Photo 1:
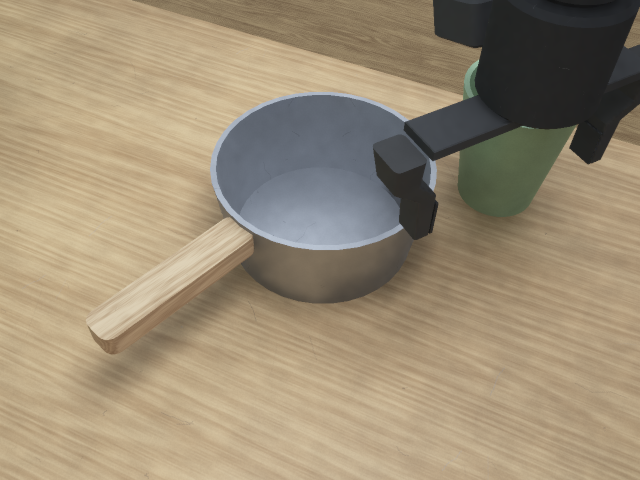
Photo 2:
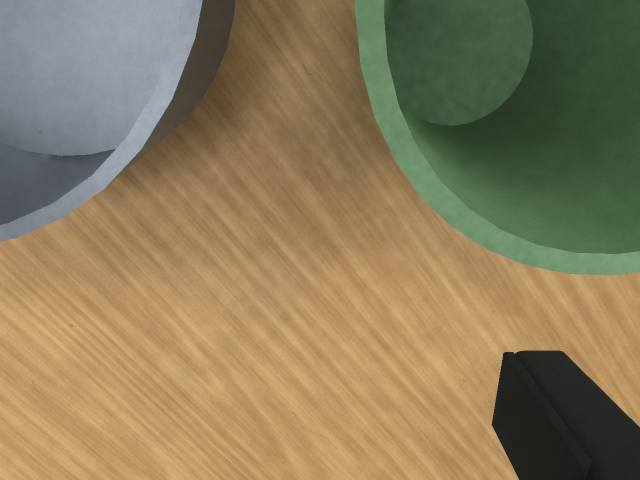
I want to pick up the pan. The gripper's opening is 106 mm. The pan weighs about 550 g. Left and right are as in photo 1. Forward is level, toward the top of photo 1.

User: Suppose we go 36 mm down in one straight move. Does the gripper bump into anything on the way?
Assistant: No
